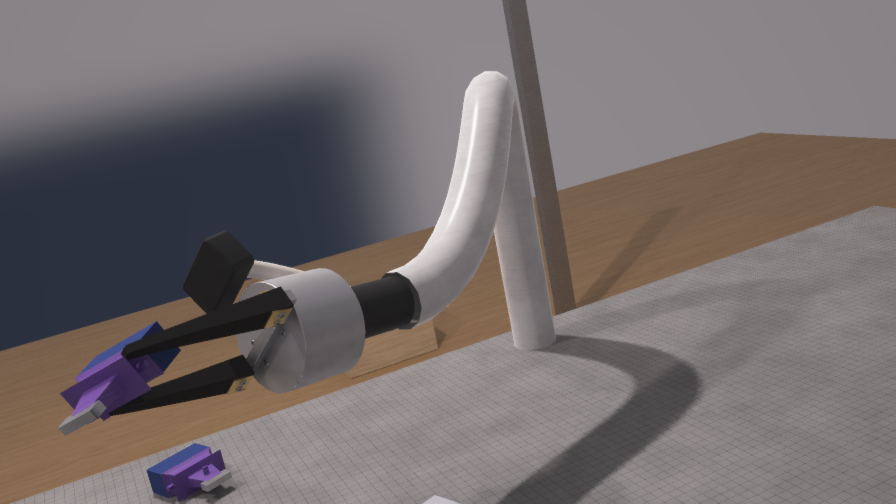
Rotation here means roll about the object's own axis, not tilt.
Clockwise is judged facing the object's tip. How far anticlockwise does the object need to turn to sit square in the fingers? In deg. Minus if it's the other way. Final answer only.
26.2

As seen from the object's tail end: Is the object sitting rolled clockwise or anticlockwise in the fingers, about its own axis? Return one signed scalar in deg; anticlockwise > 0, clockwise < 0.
26.2

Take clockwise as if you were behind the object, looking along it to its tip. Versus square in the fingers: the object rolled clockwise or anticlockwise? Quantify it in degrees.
26.2° anticlockwise

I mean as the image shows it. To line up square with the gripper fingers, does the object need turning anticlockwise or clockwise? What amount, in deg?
26.2° anticlockwise
